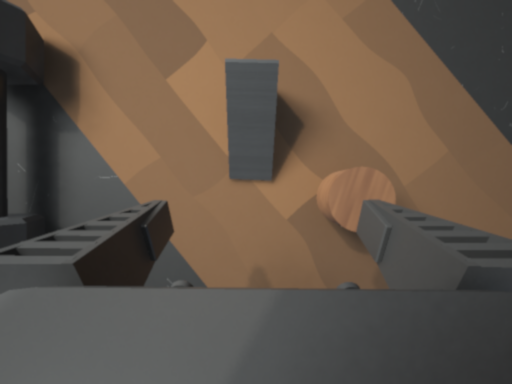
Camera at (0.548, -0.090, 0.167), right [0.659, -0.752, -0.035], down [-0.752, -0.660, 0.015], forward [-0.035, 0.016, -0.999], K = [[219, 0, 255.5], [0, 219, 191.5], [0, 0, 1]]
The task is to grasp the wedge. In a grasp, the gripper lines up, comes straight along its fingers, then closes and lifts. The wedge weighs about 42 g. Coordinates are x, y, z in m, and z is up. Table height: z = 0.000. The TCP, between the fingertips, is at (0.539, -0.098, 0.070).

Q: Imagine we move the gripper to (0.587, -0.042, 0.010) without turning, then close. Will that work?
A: Yes.

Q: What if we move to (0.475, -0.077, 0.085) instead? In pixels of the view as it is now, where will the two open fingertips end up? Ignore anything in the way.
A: (10, 306) and (220, 309)

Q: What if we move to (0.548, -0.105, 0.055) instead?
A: (205, 208) and (368, 208)

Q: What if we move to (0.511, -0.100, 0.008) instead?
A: (184, 235) and (297, 235)

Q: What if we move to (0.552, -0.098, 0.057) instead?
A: (199, 193) and (365, 192)
